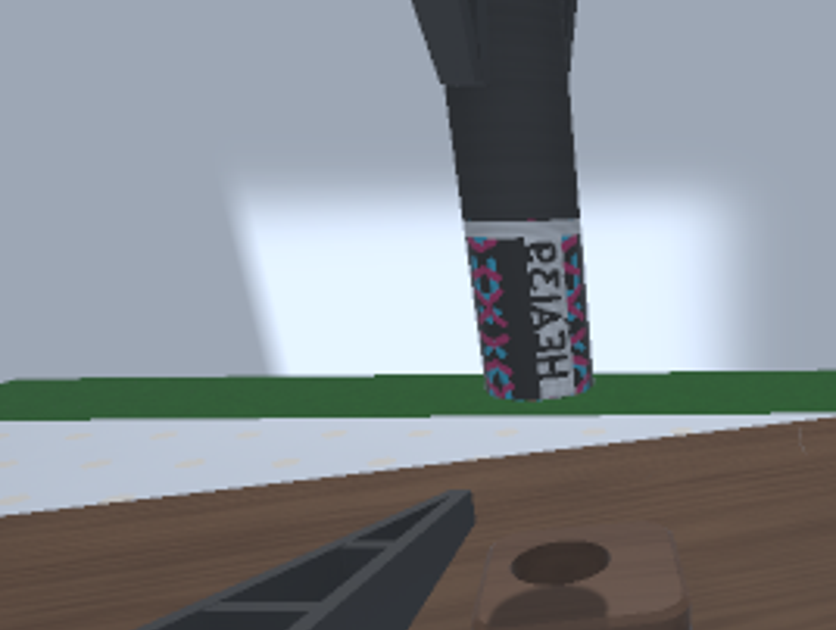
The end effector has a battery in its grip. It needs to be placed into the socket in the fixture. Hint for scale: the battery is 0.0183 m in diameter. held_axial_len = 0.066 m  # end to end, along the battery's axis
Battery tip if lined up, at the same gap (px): (541, 390)
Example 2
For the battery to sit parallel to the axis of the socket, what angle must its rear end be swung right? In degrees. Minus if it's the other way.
0
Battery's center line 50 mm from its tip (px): (504, 59)
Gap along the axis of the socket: 33.1 mm
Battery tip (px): (540, 388)
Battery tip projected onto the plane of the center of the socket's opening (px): (560, 559)
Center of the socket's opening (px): (560, 561)
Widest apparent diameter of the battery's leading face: 107 px
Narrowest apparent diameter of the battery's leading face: 24 px
